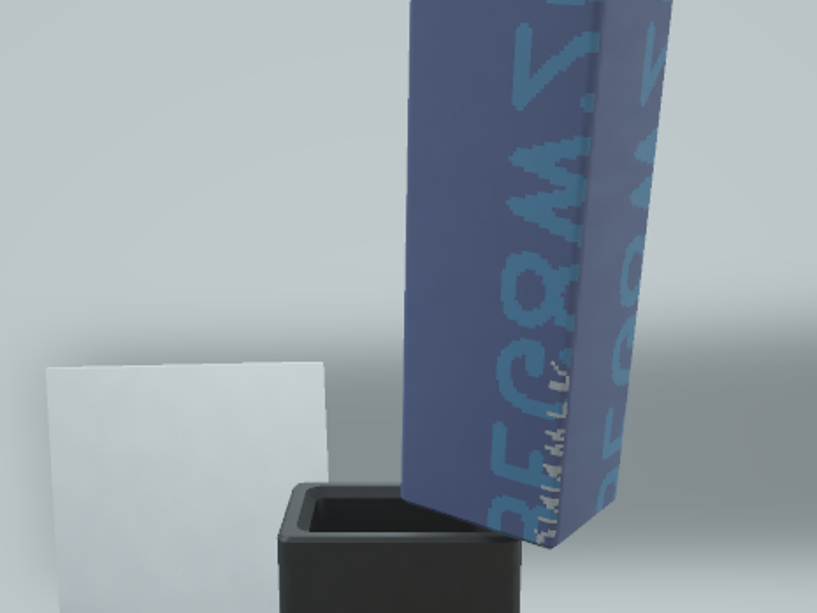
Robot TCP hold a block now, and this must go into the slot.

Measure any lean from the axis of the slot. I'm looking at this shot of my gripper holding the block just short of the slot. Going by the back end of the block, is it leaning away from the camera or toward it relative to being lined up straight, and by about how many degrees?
Toward the camera, 9°
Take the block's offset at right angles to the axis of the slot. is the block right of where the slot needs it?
yes
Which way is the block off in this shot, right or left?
It's off to the right.
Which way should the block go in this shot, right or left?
It should go left.
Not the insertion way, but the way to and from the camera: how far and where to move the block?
3.5 mm farther from the camera
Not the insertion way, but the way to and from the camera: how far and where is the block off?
3.5 mm too close to the camera
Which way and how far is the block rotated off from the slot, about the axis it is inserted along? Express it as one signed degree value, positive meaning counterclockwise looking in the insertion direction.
-35°
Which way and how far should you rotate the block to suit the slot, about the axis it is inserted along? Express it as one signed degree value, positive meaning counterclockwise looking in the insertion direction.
+35°
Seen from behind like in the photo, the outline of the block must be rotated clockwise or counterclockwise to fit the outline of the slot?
counterclockwise
